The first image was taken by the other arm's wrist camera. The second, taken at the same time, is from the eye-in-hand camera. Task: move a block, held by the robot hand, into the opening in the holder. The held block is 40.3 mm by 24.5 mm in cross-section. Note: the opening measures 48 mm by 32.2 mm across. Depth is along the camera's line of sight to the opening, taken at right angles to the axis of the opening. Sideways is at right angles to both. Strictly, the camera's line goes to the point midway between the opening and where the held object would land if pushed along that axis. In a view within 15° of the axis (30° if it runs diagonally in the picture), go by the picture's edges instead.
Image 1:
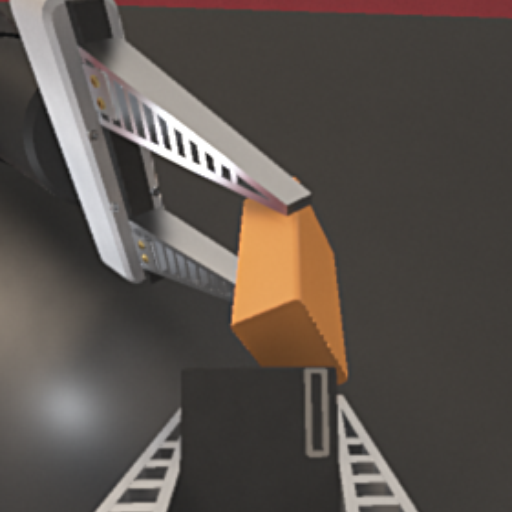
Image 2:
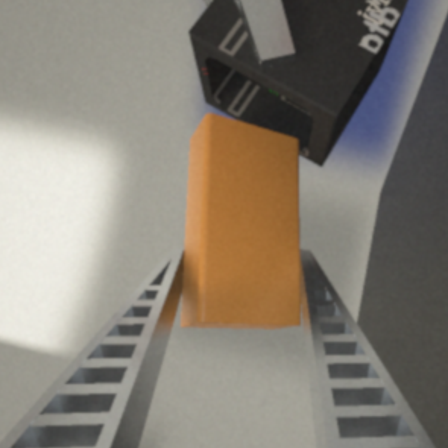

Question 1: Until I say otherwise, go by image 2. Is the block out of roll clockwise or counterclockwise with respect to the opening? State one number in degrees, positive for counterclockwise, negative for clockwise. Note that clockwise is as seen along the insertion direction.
-26
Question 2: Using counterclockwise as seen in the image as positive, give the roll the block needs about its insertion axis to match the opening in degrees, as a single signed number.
26
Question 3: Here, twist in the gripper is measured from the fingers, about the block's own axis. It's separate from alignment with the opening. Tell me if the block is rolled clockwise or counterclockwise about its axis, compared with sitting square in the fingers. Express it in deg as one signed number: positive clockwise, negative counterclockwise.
26
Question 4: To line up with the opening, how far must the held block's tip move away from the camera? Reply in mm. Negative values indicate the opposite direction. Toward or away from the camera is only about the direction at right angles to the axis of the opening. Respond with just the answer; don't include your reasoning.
-7.8
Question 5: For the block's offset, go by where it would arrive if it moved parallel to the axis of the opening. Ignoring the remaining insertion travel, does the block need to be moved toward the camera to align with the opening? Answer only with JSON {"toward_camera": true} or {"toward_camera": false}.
{"toward_camera": true}
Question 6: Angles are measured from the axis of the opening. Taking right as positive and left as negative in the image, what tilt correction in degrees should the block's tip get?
28°
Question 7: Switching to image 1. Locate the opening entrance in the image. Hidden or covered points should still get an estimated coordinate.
(269, 390)
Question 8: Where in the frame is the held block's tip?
(293, 355)
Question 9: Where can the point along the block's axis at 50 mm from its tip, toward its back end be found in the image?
(291, 267)
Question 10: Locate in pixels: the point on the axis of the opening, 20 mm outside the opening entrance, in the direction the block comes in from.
(268, 331)
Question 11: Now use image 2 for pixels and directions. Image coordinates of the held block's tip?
(244, 140)
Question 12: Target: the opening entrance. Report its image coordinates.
(259, 108)
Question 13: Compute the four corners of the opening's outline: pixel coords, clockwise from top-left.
(202, 51), (315, 113), (306, 155), (213, 104)
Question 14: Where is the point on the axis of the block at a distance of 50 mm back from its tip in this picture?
(242, 255)
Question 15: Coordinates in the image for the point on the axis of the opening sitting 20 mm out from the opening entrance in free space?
(233, 146)
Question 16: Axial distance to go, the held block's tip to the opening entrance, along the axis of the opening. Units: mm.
11.6 mm
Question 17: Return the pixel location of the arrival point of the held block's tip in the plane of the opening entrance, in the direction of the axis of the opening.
(258, 119)
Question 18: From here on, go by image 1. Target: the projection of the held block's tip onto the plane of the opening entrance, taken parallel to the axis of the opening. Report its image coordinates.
(294, 389)
